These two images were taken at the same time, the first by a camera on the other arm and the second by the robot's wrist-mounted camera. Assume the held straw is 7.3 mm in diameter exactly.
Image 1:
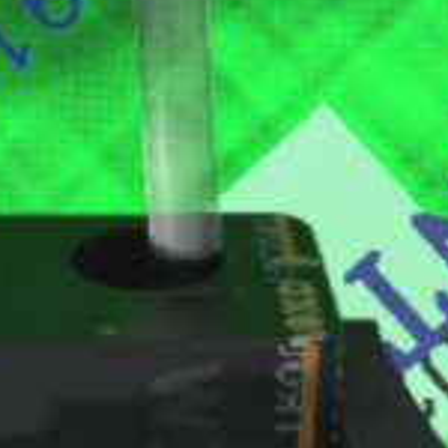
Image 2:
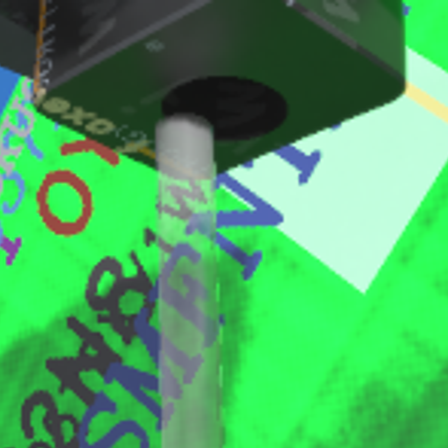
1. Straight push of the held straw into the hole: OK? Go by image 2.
No. Swing the held straw's tail end 3 degrees to the left and 2 degrees further from the camera, pivoting on its leading end. Shift the held straw 5 mm to the right. Then slide it straight in.
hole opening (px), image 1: (147, 257)
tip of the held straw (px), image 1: (186, 245)
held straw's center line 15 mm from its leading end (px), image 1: (177, 108)
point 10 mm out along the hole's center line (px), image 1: (147, 170)
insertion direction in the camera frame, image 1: [0.00, 0.97, 0.24]
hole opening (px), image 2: (224, 109)
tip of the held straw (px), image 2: (184, 129)
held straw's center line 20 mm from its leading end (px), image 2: (187, 263)
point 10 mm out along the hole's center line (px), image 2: (222, 175)
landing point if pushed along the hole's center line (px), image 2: (184, 111)
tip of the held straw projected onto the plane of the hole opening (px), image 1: (186, 270)
